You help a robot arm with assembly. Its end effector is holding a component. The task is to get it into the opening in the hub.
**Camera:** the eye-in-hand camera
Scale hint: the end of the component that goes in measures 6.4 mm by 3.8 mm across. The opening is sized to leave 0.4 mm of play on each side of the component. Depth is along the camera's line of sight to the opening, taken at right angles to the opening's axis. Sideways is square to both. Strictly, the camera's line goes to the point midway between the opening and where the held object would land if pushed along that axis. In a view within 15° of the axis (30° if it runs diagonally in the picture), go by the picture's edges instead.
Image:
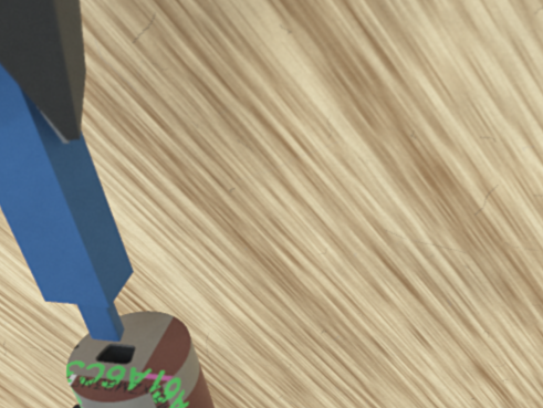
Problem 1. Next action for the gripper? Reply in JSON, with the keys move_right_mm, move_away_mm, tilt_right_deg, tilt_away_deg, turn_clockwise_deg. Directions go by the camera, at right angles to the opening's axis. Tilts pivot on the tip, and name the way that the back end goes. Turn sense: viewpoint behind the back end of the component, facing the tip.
{"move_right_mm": -0.2, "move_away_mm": -0.2, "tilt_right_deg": 0, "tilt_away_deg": 0, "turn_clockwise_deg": 0}
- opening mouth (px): (117, 353)
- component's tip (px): (109, 334)
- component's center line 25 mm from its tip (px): (67, 232)

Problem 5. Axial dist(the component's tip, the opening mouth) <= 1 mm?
no
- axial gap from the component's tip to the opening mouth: 5.1 mm
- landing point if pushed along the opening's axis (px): (117, 352)
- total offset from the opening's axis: 0.3 mm
